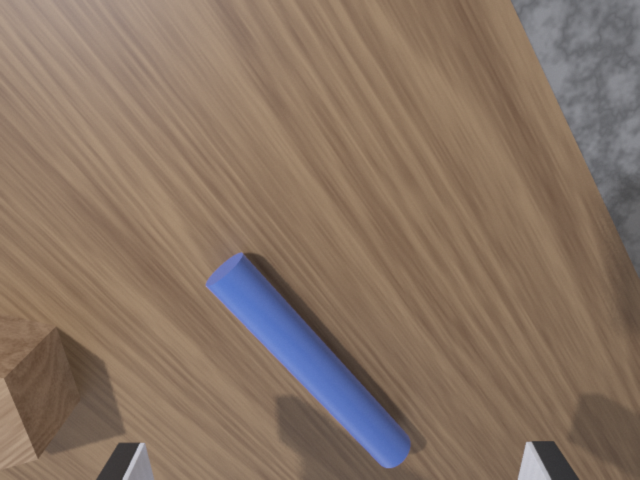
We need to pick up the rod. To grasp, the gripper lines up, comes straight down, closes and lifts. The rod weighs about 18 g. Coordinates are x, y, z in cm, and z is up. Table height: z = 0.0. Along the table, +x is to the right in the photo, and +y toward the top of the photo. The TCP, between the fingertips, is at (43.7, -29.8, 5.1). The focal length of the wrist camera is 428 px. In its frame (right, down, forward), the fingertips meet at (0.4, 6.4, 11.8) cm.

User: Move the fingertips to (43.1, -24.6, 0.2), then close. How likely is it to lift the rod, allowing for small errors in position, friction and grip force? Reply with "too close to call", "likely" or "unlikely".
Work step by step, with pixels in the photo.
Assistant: Open fingertips: (166, 231) and (470, 226)
Their height above the table: 0.2 cm
Way in: clear.
The fingers overlap it by 1.3 cm from their tips.
They only catch its edge, so the first finger pushes it aside.
Answer: unlikely

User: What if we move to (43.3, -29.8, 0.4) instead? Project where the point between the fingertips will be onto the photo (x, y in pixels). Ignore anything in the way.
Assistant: (323, 359)
